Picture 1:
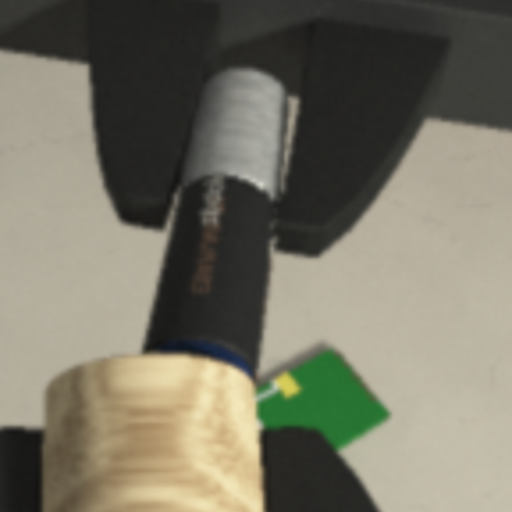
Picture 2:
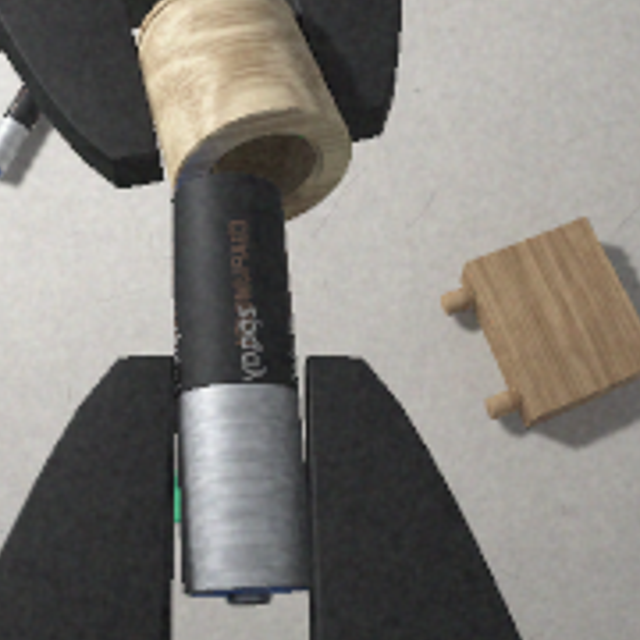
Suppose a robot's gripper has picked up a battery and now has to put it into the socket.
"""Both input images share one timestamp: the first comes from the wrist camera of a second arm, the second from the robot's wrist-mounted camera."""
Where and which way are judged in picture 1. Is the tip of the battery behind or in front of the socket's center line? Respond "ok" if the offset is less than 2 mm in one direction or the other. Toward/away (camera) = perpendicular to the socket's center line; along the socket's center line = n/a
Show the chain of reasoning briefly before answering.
Picture 1: tip at [197, 373], socket at [149, 393]
Picture 2: tip at [226, 197], socket at [265, 176]
Let g be the gap along the axis, d the offset away from picture 1's camera, and s the offset to the right in picture 1
s ≈ 5.8 mm
In picture 1 it looks 2.2 mm out along the axis: 0.93 g - 0.36 d + 0.01 s = 2.2
In picture 2 it looks 0.9 mm out along the axis: 0.8 g + 0.59 d - 0.14 s = 0.9
Solving: g = 2.2 mm, d = -0.1 mm
Answer: ok
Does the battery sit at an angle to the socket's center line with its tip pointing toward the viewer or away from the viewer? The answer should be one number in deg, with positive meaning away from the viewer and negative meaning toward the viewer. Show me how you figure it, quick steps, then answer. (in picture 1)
Tip at [197, 373]
50 mm back along its center line: [244, 103]
If it were straight, that would be at [179, 58]
The difference has a component of 38.5 px away from the viewer
At about 4.23 px/mm, that's 38.5 / 4.23 = 9.1 mm
Its back end leans asin(9.1 / 50) = 10° that way, so its tip points toward the viewer
Answer: -10
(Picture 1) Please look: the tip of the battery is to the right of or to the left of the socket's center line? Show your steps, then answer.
Tip at [197, 373], socket at [149, 393]
Gap along the axis ≈ 2.3 mm
Pushed straight in, it lands at [198, 390]
Its miss has a component of 49.0 px to the right
Scale that way ≈ 8.47 px/mm
Offset = 49.0 / 8.47 = 5.8 mm
Answer: right
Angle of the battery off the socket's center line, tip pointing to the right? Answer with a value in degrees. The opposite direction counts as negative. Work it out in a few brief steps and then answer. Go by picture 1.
Tip at [197, 373]
50 mm back along its center line: [244, 103]
If it were straight, that would be at [179, 58]
The difference has a component of 65.1 px to the right
At about 6.48 px/mm, that's 65.1 / 6.48 = 10.0 mm
Its back end leans asin(10.0 / 50) = 12° that way, so its tip points to the left
Answer: -12
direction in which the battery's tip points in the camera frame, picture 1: [-0.18, 0.60, -0.78]
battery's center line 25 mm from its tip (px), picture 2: [236, 383]
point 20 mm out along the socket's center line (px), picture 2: [311, 300]
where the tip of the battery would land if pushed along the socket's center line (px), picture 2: [222, 184]
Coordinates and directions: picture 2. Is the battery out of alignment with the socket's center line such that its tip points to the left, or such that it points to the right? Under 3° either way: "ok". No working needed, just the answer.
right
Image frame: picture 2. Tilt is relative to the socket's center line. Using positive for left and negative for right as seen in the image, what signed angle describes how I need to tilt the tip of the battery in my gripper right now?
14°
